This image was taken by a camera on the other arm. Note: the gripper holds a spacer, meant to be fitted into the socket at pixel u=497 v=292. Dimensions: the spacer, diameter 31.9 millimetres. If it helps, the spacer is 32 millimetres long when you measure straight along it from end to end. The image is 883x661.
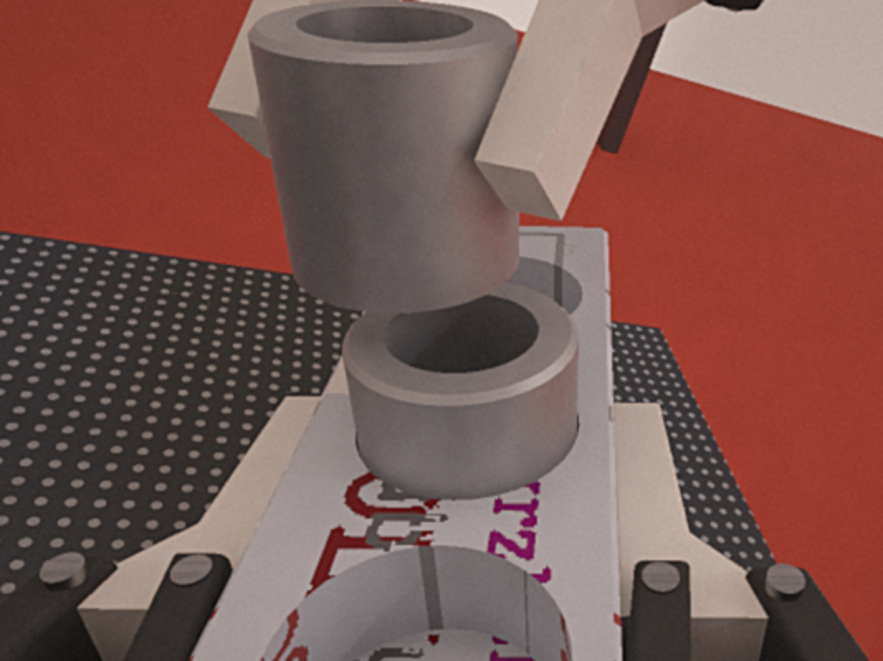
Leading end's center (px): (408, 256)
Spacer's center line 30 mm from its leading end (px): (388, 38)
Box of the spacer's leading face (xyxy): [292, 211, 519, 313]
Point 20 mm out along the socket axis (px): (493, 193)
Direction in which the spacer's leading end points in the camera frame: [-0.05, 0.83, 0.55]
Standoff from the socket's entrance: 21.8 mm
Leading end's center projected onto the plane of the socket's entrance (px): (422, 380)
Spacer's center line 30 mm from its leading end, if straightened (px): (383, 37)
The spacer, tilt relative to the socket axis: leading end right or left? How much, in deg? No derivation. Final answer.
Left, 1 degree
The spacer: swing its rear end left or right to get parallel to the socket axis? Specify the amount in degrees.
Left, 1 degree
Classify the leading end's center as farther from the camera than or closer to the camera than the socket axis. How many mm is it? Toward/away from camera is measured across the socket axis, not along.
Closer, 27.5 mm
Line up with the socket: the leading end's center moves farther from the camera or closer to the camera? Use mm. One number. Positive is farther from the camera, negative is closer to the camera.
27.5
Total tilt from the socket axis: 2 degrees
